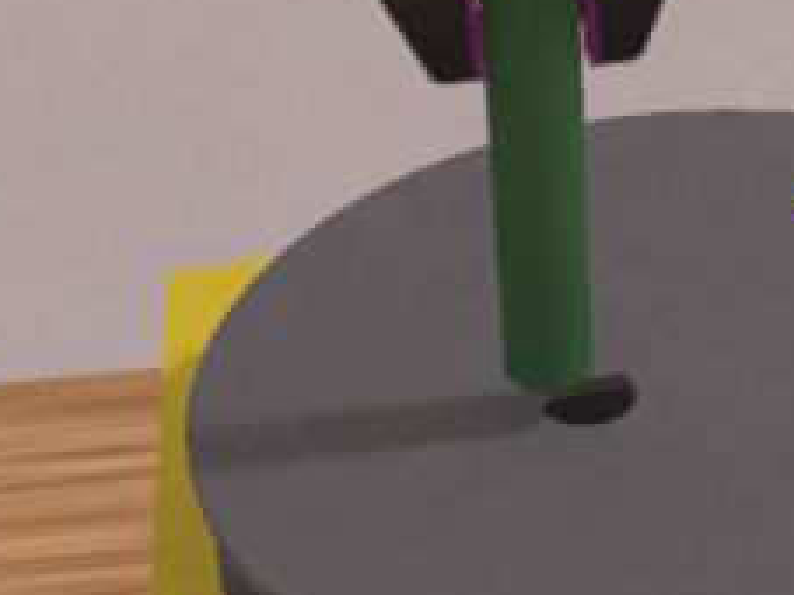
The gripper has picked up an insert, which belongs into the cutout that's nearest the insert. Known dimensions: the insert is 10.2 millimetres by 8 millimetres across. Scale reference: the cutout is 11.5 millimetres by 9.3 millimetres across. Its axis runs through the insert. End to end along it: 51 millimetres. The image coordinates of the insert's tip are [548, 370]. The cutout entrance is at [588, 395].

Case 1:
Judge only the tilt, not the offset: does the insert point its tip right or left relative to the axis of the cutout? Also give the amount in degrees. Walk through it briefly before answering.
Tip at [548, 370]
30 mm back along its center line: [535, 125]
If it were straight, that would be at [522, 134]
The difference has a component of 14.5 px right
At about 9.64 px/mm, that's 14.5 / 9.64 = 1.5 mm
Its top leans asin(1.5 / 30) = 3° that way, so its tip points left
Answer: 3° left

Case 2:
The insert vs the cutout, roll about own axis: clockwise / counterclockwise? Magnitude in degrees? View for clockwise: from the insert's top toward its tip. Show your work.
Across its tip, its midline runs from [508, 374] to [588, 366]
Matched to the cutout, that would run from [508, 374] to [588, 366]
So it's rolled about 0°
Answer: 0°

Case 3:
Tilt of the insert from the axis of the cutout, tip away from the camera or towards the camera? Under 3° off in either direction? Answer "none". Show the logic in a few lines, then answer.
Tip at [548, 370]
30 mm back along its center line: [535, 125]
If it were straight, that would be at [522, 134]
The difference has a component of 9.0 px away from the camera
At about 4.63 px/mm, that's 9.0 / 4.63 = 1.9 mm
Its top leans asin(1.9 / 30) = 4° that way, so its tip points towards the camera
Answer: towards
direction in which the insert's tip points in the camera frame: [0.01, 0.82, 0.58]

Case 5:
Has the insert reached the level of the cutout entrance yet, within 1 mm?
no
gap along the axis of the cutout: 4.3 mm
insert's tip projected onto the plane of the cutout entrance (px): [552, 401]
